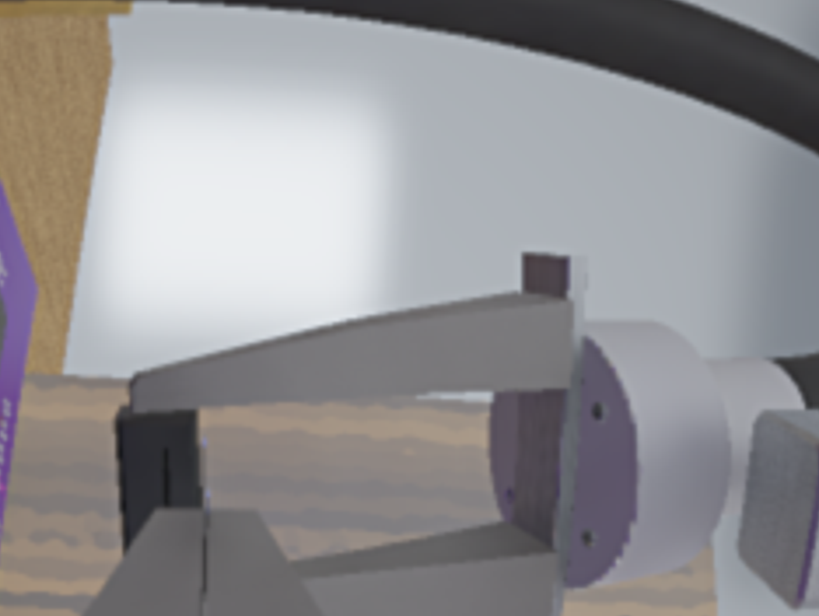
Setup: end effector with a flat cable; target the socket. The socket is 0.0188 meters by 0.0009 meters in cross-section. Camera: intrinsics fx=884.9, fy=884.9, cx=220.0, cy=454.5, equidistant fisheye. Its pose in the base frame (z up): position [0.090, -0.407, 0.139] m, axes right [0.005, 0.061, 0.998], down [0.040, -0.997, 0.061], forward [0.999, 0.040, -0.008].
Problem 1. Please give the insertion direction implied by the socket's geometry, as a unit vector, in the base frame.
[0.96, 0.30, -0.03]

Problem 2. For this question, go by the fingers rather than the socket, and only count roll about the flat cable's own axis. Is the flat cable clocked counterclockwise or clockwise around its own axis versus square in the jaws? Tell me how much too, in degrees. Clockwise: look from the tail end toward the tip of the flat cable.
1.3 deg counterclockwise

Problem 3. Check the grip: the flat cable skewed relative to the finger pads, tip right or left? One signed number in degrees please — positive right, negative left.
-0.6

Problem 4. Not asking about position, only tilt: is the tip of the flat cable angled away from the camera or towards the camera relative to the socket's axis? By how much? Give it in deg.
0.5 deg towards

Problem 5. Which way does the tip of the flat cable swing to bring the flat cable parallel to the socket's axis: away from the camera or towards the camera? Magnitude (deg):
0.5 deg away

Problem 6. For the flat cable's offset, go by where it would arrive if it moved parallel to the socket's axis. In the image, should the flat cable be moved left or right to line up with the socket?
Left

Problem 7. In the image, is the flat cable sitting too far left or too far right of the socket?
Right

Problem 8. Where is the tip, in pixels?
[206, 475]

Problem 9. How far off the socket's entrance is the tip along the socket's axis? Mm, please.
Hard to tell at this size: probably 3 to 24 mm. A closer look would help.

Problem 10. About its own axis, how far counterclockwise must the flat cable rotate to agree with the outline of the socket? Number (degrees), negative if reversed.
0.9

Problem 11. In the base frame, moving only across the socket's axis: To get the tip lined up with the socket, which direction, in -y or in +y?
-y

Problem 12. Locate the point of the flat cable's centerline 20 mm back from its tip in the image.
[206, 505]

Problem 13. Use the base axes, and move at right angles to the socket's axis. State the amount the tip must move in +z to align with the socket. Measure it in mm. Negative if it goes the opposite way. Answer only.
-8.6

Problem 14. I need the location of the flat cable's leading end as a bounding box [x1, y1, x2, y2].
[204, 435, 207, 513]

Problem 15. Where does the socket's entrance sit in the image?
[166, 491]

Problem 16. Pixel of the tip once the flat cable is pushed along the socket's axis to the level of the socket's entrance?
[206, 467]

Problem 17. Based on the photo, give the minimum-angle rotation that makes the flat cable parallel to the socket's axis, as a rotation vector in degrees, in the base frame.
[0, -1, -1]

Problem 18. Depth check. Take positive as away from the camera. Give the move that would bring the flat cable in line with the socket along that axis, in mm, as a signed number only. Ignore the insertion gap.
+6.6

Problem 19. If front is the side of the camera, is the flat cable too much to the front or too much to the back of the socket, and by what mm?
Too much to the front, 6.6 mm.

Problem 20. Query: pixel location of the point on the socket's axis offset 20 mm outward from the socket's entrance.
[160, 520]
